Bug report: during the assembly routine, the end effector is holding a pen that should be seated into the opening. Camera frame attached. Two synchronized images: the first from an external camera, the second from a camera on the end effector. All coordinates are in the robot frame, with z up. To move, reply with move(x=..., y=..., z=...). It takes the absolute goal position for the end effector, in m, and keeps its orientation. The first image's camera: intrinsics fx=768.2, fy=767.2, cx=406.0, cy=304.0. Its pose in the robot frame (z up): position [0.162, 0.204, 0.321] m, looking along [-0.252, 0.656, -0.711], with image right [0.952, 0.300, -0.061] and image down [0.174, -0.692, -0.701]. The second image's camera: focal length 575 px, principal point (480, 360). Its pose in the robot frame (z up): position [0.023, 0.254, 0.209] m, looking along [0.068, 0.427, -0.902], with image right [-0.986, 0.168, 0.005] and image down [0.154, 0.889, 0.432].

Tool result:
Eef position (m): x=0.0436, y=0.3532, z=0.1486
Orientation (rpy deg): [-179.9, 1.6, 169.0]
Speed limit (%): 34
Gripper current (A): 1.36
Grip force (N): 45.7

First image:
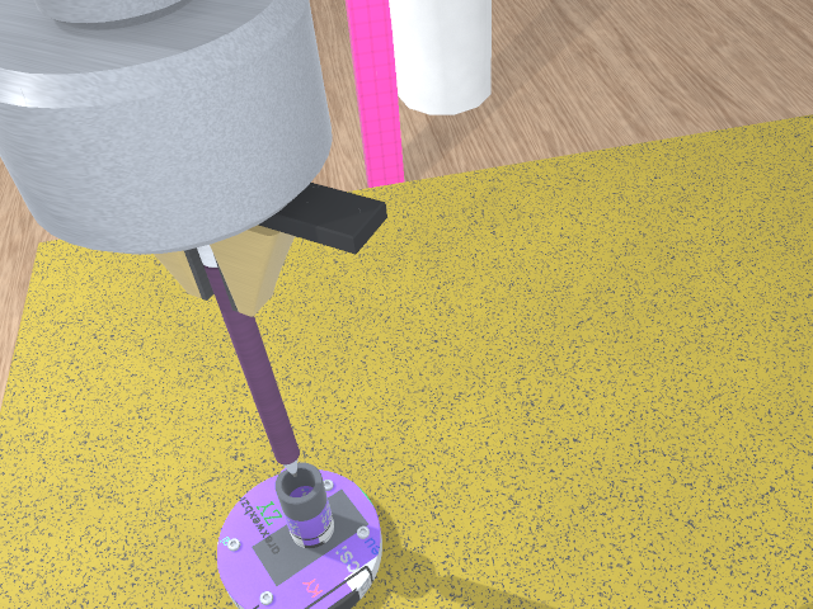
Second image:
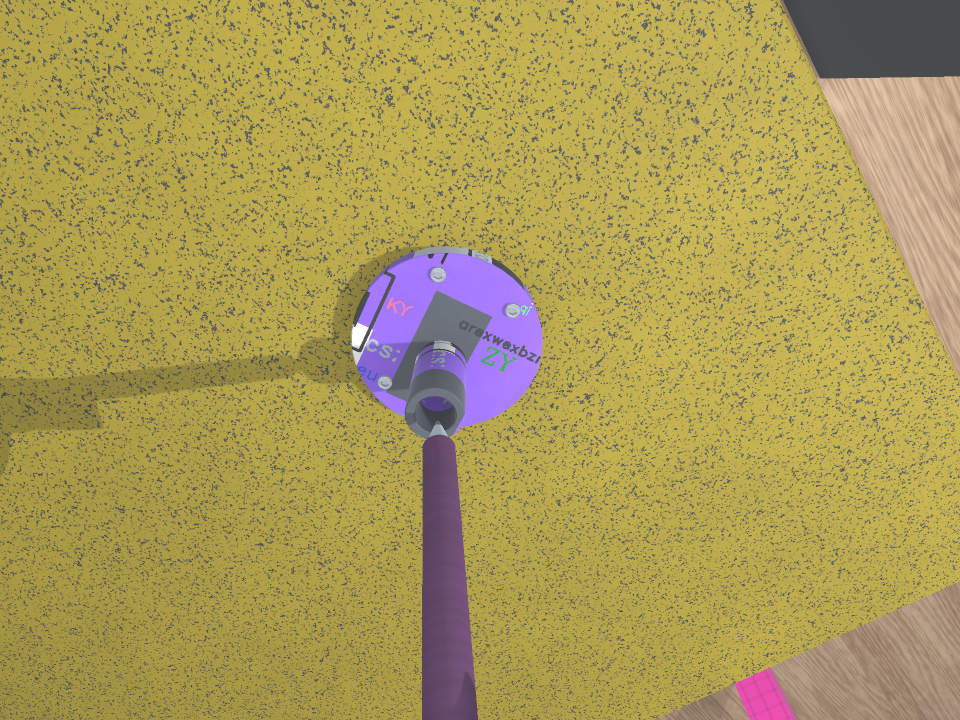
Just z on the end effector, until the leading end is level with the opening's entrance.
move(x=0.0436, y=0.3532, z=0.1450)
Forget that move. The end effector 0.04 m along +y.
move(x=0.0436, y=0.3932, z=0.1486)
